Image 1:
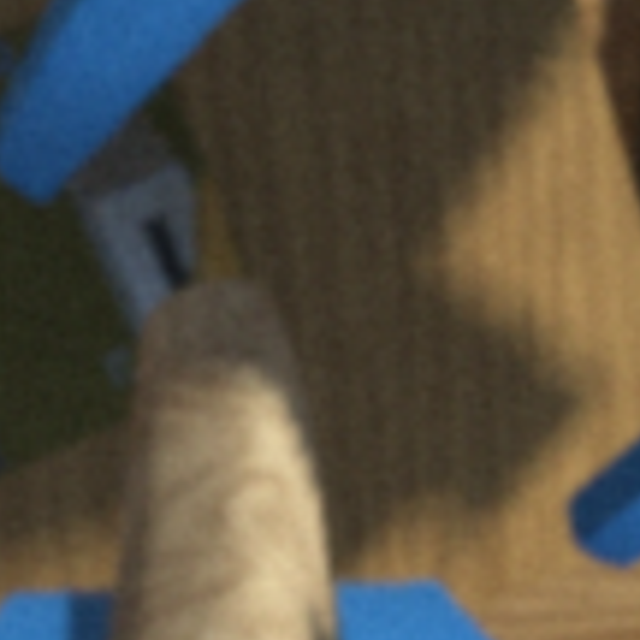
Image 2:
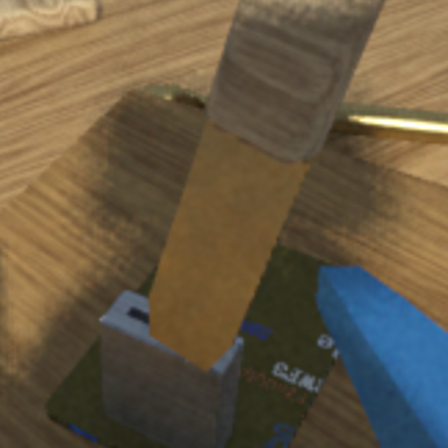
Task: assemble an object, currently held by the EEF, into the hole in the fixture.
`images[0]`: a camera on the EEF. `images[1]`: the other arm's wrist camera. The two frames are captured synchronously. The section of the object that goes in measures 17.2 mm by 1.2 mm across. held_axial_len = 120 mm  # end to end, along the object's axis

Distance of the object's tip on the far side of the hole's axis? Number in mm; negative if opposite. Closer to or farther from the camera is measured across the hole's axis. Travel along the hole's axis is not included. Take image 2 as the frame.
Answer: -7.8
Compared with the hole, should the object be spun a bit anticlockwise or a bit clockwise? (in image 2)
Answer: anticlockwise
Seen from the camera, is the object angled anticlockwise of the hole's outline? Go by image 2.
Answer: No
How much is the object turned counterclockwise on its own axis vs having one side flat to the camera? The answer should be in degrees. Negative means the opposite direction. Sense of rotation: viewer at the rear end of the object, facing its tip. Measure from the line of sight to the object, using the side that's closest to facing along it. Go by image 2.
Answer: -17
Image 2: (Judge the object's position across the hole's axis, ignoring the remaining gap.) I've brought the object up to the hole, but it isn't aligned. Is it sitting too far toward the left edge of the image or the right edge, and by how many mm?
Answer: The right edge, 1.5 mm
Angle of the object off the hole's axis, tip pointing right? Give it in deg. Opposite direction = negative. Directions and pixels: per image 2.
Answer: -13
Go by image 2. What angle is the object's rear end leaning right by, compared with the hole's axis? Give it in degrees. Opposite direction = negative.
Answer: 13
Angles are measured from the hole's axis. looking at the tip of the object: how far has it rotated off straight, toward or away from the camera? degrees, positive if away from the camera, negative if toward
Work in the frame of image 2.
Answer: -7°
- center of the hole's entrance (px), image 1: [183, 292]
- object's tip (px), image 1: [227, 236]
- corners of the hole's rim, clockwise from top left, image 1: [140, 222], [162, 211], [224, 360], [202, 370]
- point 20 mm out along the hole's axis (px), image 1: [229, 361]
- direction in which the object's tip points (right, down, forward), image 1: [0.01, -0.37, 0.93]
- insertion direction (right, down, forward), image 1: [-0.24, -0.42, 0.87]
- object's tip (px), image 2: [178, 352]
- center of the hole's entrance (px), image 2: [171, 328]
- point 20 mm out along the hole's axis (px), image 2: [174, 251]
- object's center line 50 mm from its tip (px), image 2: [268, 111]
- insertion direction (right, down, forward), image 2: [0.02, 0.73, 0.68]
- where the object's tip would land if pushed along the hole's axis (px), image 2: [177, 361]
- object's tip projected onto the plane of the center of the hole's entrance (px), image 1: [221, 228]
